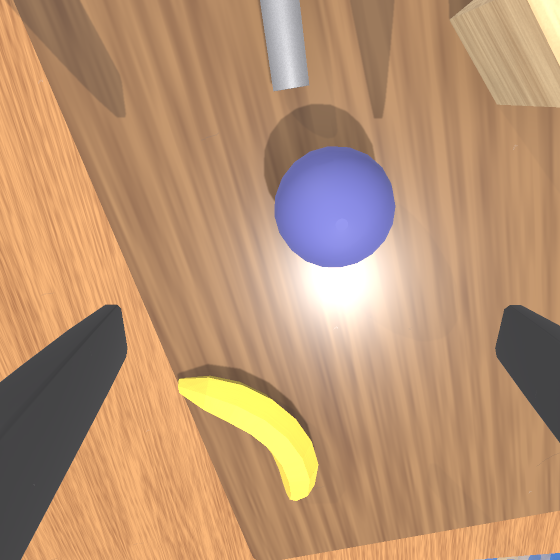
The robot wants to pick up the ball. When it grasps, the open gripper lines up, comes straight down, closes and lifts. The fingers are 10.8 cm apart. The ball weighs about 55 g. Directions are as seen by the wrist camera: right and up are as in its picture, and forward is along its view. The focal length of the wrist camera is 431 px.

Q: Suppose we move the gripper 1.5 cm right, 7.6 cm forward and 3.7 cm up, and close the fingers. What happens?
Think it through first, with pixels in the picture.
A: Open fingertips: [216, 229] and [448, 230]
Their height above the table: 3.5 cm
Way in: clear.
The fingers overlap it by 2.1 cm from their tips.
Width at the pads: 5.2 cm
Once gripped, the pads press on it about 10° from head-on.
Weight: about 55 g
Center of mass: [333, 208], 0.9 cm horizontally from the middle of where it's gripped
The pads can hold that.
Answer: It's held firmly, and lifts cleanly.

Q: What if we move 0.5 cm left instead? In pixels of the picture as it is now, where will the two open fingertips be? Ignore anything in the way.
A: [105, 328] and [480, 329]

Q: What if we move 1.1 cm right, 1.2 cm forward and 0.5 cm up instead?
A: [173, 309] and [515, 309]

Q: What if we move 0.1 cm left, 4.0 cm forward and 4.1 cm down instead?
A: [159, 424] and [443, 424]
